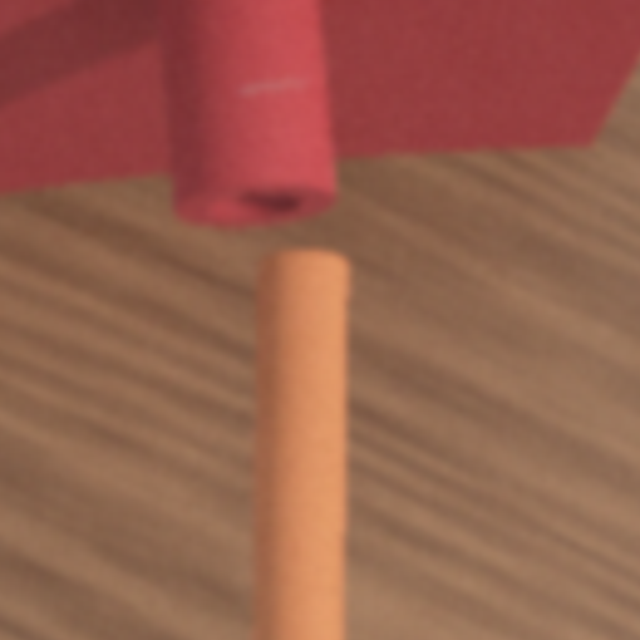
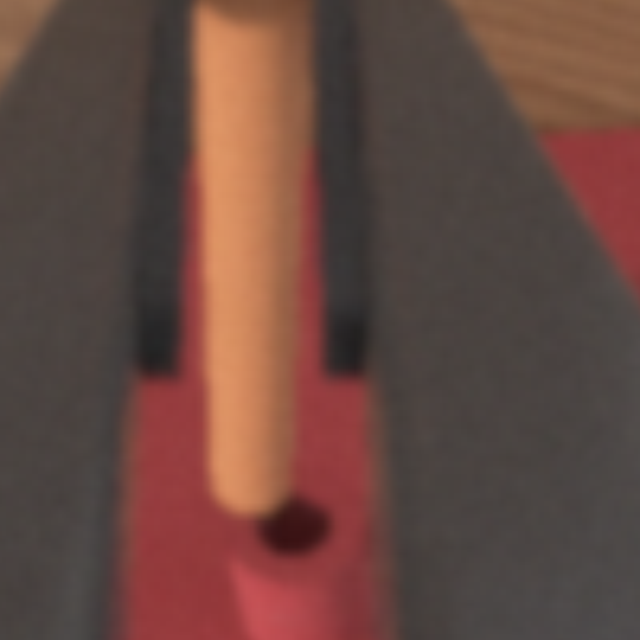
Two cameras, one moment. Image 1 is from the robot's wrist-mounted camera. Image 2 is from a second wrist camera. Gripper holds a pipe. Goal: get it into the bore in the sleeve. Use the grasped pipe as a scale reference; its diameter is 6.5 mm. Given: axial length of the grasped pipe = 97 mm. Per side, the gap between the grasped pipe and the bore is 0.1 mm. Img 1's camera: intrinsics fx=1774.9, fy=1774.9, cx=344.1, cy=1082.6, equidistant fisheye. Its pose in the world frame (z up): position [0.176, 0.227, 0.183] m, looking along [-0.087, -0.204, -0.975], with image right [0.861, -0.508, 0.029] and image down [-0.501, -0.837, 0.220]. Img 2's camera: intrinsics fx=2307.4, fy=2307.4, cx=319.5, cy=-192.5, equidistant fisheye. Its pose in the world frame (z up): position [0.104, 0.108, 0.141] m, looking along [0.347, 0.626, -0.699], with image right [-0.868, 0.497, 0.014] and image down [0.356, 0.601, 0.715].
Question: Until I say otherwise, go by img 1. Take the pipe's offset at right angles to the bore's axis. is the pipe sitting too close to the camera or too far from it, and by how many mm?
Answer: too far from the camera, 2.3 mm
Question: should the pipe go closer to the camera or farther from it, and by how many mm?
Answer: closer to the camera, 2.3 mm
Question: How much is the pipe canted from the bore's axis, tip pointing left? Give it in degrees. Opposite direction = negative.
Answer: -5
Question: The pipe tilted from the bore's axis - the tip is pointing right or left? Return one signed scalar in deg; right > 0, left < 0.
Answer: +5
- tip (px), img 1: (301, 263)
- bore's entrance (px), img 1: (255, 206)
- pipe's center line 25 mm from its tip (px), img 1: (297, 592)
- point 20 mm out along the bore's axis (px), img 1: (278, 470)
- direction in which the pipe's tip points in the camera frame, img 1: [0.01, -0.98, -0.17]
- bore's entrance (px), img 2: (293, 522)
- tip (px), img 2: (252, 477)
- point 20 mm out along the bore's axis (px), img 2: (272, 406)
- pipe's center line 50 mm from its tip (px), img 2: (252, 151)
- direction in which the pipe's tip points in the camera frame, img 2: [-0.02, 0.66, 0.75]
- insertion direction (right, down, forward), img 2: [0.07, 0.70, 0.71]
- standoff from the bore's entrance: 4.1 mm
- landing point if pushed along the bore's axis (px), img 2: (257, 500)
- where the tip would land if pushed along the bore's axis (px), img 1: (297, 211)
